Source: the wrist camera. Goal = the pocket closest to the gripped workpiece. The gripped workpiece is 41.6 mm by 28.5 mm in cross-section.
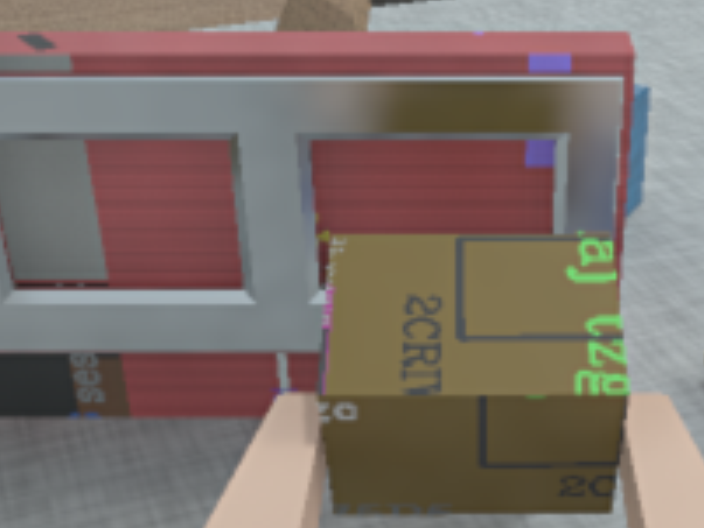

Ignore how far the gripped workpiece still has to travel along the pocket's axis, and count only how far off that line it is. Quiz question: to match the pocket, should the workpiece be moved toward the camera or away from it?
Away from it
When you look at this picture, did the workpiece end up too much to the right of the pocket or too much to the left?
right
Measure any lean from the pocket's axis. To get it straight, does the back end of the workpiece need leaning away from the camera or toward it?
Toward the camera
